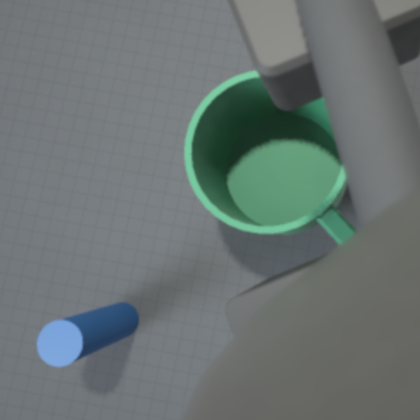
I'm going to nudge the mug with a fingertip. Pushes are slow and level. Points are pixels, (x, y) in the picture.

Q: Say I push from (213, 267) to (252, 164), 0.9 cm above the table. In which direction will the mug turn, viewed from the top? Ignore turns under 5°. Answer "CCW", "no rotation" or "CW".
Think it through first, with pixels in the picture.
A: In the picture, it goes mostly up.
The center of mass is at (285, 171). Projected to the push's height, it's at (289, 176).
The push's line passes left of the center of mass.
Pushing up, left of the center of mass, turns it clockwise.
Answer: CW
